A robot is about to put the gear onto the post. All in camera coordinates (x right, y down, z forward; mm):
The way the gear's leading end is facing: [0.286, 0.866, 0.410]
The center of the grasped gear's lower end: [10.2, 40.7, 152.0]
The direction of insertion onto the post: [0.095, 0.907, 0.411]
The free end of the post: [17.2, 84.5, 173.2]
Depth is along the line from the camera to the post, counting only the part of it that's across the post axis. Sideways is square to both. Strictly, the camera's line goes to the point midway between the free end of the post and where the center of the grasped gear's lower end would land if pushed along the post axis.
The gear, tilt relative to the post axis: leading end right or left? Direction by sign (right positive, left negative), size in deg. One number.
11.2
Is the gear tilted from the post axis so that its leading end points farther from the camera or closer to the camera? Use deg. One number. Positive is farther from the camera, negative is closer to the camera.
1.1
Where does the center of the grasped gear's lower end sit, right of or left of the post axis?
left
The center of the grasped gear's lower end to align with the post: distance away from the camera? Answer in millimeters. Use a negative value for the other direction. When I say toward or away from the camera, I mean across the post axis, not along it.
1
